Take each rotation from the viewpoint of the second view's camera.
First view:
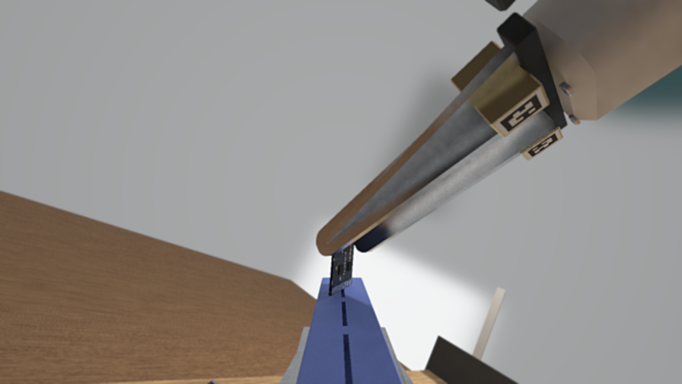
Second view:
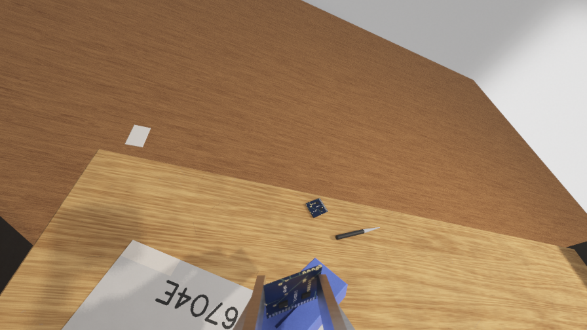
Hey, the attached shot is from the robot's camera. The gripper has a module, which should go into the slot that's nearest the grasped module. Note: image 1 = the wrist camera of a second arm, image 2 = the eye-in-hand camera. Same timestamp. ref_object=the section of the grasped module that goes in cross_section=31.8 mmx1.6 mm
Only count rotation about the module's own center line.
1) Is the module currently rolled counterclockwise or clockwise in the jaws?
Counterclockwise
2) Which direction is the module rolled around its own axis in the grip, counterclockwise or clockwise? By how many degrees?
Counterclockwise, 20.0 deg
